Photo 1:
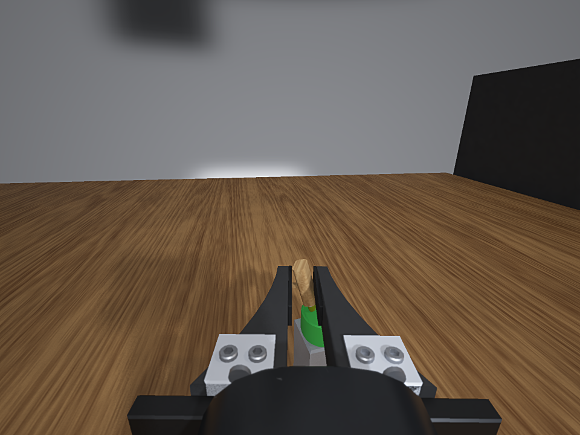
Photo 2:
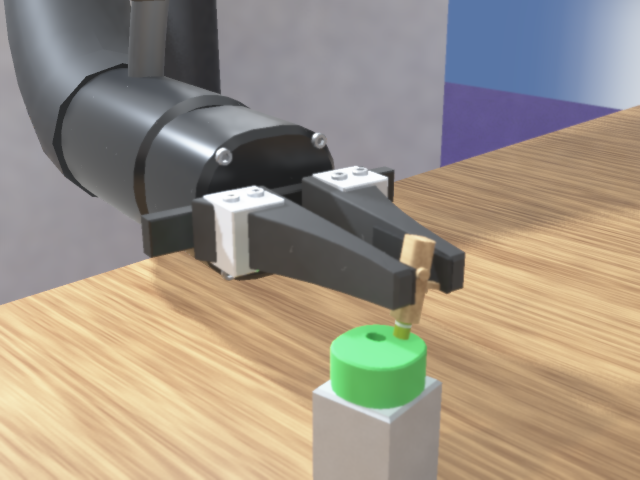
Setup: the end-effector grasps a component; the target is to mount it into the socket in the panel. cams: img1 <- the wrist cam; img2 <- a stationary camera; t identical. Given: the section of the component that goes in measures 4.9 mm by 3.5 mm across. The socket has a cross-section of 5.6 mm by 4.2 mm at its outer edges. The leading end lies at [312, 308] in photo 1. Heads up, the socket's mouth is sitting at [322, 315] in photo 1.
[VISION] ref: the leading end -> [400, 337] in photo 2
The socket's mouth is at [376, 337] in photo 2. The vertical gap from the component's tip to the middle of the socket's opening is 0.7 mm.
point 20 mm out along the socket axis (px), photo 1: [324, 279]
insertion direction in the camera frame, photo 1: [-0.01, 0.94, 0.34]
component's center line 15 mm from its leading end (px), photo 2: [412, 280]
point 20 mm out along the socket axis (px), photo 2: [377, 264]
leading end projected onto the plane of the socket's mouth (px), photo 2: [400, 339]
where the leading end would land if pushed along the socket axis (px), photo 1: [312, 309]
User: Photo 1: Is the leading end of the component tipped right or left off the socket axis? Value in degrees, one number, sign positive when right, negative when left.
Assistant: 15
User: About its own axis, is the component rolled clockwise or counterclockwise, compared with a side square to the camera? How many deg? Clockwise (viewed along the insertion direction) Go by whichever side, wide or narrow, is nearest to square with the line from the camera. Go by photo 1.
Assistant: Hard to tell from this view: probably between 43° clockwise and 9° clockwise. I'd look again from closer, or from another side.
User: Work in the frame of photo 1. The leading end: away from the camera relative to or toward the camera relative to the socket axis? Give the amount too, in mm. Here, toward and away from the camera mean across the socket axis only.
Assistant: 4.2 mm away
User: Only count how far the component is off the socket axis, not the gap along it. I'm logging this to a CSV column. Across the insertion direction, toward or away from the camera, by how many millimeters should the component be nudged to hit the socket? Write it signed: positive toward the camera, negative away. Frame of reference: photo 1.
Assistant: 4.2
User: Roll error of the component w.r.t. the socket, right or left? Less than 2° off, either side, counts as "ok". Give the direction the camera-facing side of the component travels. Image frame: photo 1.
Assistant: left
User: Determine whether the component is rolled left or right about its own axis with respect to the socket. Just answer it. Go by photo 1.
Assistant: left
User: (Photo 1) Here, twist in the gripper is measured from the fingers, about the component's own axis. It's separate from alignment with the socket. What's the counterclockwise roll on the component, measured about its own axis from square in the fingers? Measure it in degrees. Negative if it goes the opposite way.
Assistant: -16
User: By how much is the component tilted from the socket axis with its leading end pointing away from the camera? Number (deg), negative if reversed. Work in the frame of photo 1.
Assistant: 6
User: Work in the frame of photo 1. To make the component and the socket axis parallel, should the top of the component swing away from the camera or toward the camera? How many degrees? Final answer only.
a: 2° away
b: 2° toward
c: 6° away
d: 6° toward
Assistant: c
